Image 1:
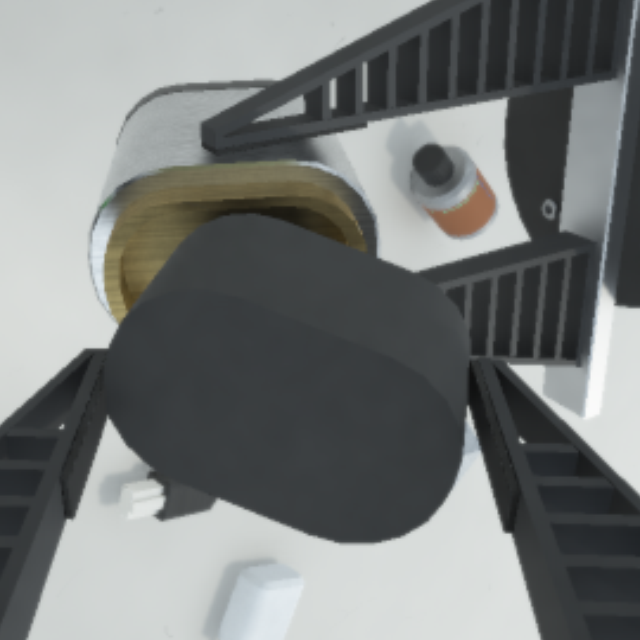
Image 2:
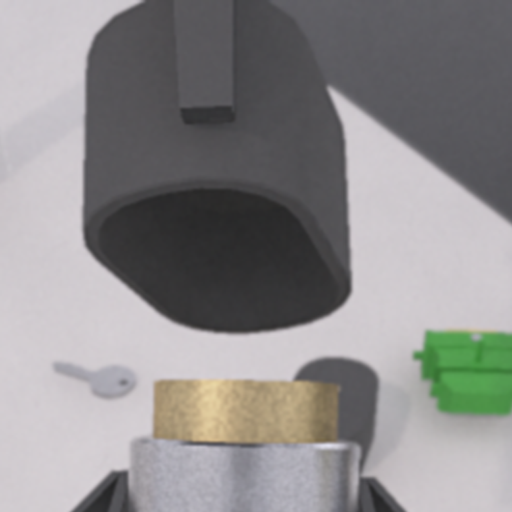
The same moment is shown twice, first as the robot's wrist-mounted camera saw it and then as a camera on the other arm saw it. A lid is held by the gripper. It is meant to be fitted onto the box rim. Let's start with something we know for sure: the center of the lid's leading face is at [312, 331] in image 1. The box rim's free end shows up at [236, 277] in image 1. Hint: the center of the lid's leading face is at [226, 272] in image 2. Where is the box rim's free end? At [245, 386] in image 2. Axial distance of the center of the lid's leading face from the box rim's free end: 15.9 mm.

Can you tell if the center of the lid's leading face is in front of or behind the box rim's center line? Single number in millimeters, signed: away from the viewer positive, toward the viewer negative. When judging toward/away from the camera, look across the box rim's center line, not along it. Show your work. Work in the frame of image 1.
Image 1: leading end at [312, 331], box rim at [236, 277]
Image 2: leading end at [226, 272], box rim at [245, 386]
Let g be the gap along the axis, d the offset away from image 1's camera, and s the offset to the right in image 1
s ≈ 10.7 mm
In image 1 it looks 9.2 mm out along the axis: 0.38 g + 0.92 d - 0.08 s = 9.2
In image 2 it looks 16.3 mm out along the axis: 1.0 g + 0.04 s = 16.3
Solving: g = 15.9 mm, d = 4.4 mm
Final answer: +4.4
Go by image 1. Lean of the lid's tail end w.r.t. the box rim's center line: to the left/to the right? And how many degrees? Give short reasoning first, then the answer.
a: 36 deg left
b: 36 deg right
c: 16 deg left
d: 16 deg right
Leading end at [312, 331]
20 mm back along its center line: [285, 400]
If it were straight, that would be at [326, 395]
The difference has a component of 41.3 px to the left
At about 7.32 px/mm, that's 41.3 / 7.32 = 5.6 mm
Its tail end leans asin(5.6 / 20) = 16° that way, so its leading end points to the right
Final answer: c
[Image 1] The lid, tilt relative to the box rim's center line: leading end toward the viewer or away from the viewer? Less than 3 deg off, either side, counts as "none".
none
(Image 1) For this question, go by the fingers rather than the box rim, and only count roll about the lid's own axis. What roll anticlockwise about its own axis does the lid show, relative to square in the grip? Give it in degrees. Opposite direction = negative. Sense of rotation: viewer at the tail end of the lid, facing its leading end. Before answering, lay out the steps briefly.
Across its leading end, its midline runs from [166, 273] to [460, 390]
Square in the fingers, that would run from [161, 314] to [472, 350]
So it's rolled about 17° clockwise
Final answer: -17
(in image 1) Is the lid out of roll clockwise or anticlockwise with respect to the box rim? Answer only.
Clockwise
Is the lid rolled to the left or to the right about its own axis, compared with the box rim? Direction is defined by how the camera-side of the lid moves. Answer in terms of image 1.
Right
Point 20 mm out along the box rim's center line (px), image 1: [240, 328]
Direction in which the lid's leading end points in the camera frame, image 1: [0.23, -0.49, 0.84]
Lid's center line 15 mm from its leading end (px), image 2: [225, 178]
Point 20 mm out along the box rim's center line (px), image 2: [249, 258]
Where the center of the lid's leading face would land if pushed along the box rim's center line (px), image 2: [223, 382]
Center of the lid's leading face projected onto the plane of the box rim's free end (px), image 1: [302, 291]
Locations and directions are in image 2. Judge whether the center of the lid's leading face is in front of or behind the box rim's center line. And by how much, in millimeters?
11.0 mm in front
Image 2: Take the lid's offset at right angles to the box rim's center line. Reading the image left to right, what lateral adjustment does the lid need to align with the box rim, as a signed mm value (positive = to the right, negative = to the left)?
+3.3 mm
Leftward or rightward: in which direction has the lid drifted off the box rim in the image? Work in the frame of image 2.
Leftward
